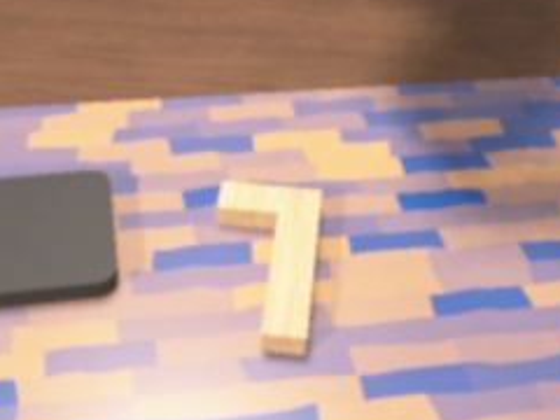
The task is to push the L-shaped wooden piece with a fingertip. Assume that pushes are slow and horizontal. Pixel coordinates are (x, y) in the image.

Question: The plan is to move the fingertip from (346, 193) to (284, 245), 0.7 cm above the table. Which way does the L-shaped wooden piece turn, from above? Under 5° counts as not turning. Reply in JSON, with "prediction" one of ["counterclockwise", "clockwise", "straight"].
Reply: {"prediction": "counterclockwise"}
